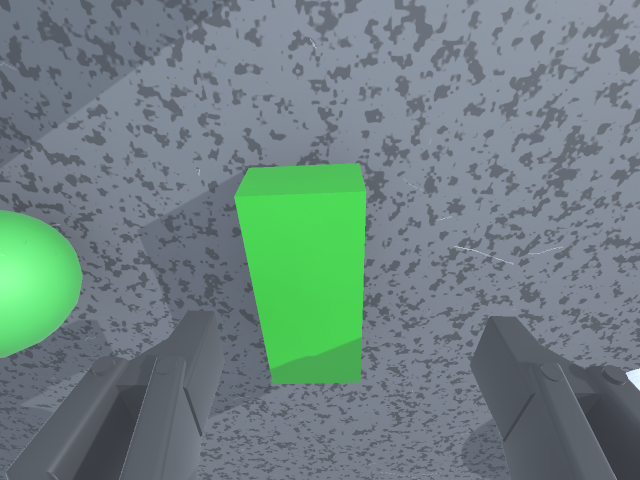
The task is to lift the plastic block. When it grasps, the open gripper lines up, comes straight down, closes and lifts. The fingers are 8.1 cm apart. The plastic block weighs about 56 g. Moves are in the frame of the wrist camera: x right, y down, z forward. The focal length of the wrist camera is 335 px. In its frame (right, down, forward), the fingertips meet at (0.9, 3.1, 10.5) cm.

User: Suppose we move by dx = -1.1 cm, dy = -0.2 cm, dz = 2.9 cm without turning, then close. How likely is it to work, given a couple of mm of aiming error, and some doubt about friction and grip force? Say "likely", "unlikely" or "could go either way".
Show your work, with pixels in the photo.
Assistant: Open fingertips: (213, 312) and (416, 316)
Their height above the table: 0.7 cm
Way in: clear.
The fingers overlap it by 1.4 cm from their tips.
Width at the pads: 3.6 cm
Once gripped, the pads press on it head-on.
Weight: about 56 g
Center of mass: (310, 287), 1.8 cm horizontally from the middle of where it's gripped
The pads can hold that.
Answer: likely
